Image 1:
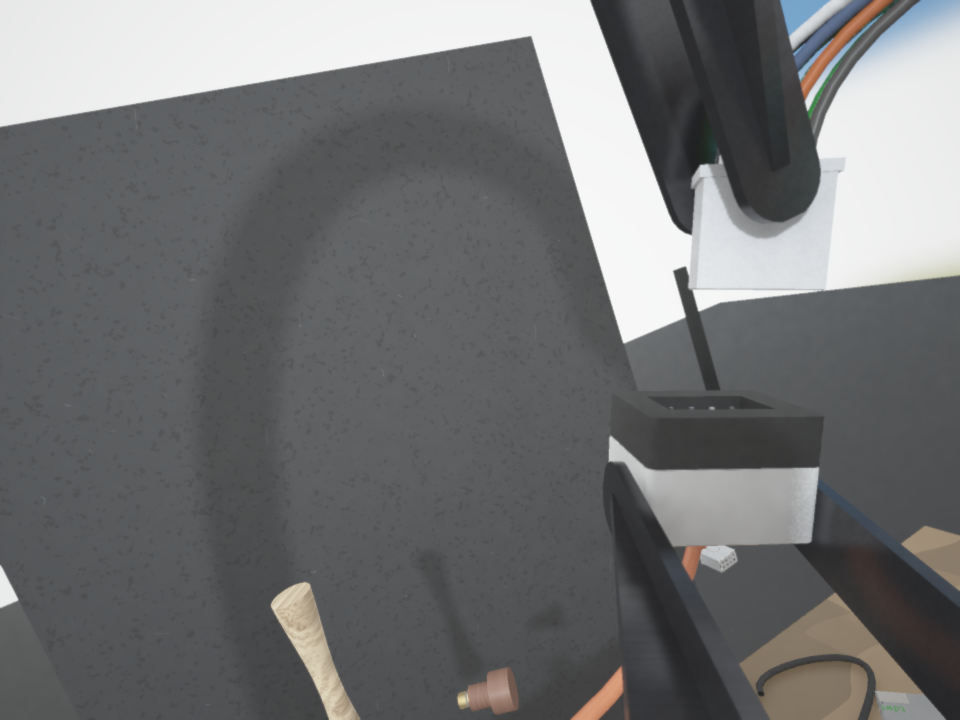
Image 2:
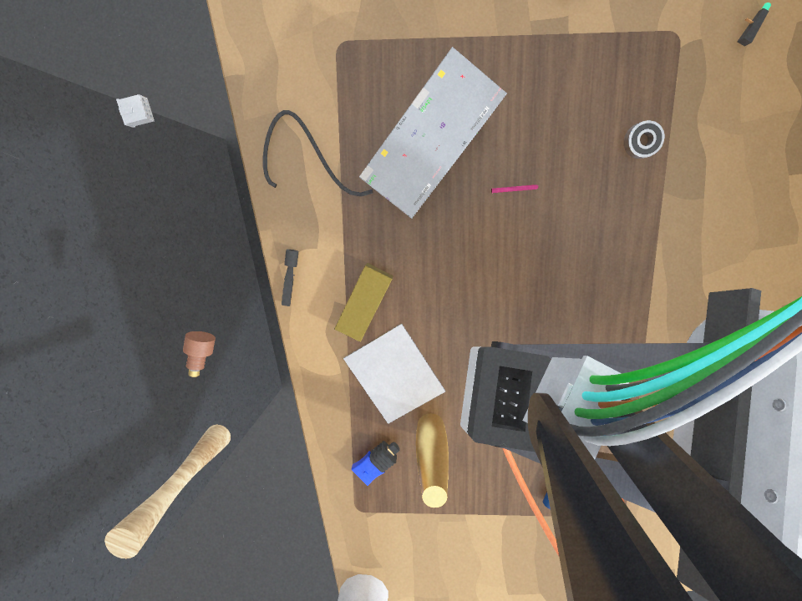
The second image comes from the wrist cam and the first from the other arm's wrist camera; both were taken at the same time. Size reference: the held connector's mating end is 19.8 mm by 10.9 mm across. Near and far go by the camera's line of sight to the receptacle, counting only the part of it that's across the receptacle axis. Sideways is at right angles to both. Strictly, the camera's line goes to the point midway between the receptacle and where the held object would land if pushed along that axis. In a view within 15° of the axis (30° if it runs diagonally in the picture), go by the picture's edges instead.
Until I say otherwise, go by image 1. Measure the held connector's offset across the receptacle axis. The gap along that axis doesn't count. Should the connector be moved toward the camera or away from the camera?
away from the camera
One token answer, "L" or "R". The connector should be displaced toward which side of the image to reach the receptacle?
L
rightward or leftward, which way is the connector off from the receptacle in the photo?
rightward
